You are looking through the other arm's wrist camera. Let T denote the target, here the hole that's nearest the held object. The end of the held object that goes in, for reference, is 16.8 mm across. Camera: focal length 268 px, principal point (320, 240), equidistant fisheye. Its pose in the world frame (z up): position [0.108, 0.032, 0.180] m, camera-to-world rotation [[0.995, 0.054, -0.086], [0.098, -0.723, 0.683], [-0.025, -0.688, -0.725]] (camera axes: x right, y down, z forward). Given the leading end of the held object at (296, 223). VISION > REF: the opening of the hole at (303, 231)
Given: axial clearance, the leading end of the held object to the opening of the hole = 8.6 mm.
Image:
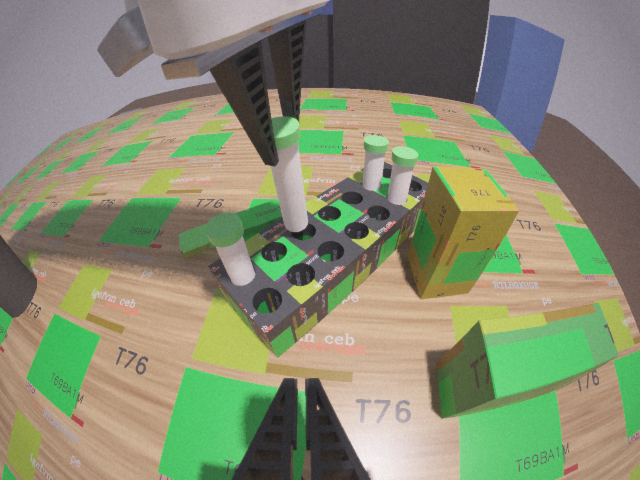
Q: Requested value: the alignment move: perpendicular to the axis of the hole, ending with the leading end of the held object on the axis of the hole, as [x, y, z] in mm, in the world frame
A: [4.4, 0.9, 0.0]
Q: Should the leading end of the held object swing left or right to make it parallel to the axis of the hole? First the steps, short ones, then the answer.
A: Leading end at (296, 223)
50 mm back along its center line: (286, 170)
If it were straight, that would be at (289, 161)
The difference has a component of 3.6 px left
At about 1.73 px/mm, that's 3.6 / 1.73 = 2.1 mm
Its tail end leans asin(2.1 / 50) = 2° that way, so its leading end points right
So: Left
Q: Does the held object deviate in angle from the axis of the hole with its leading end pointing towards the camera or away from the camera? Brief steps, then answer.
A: If it were straight, the held object would be seen about 48° from end-on
It's seen about 38° from end-on
Its tail end leans 48 - 38 = 10° towards the camera, so its leading end points away from the camera
So: Away
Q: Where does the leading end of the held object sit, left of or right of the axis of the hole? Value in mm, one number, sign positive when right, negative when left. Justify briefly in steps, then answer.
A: Leading end at (296, 223), hole at (303, 231)
Gap along the axis ≈ 8.6 mm
Pushed straight in, it lands at (297, 231)
Its miss has a component of 6.2 px left
Scale that way ≈ 1.37 px/mm
Offset = 6.2 / 1.37 = 4.5 mm
So: -4.5
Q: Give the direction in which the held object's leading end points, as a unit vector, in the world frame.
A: [0.00, 0.17, -0.98]
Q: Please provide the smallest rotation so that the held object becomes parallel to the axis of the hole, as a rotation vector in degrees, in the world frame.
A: [-10, 0, 0]
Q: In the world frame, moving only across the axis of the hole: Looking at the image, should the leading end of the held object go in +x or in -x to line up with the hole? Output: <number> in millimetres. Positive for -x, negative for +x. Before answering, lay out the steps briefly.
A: Move right ≈ 4.5 mm, along [0.97, 0.22, 0.00]
Move away from the camera ≈ -0.1 mm, along [-0.22, 0.97, 0.00]
x: 4.5 × 0.97 + -0.1 × -0.22 = 4.4 mm
So: -4.4
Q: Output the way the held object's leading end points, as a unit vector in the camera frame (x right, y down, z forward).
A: [0.04, 0.55, 0.83]
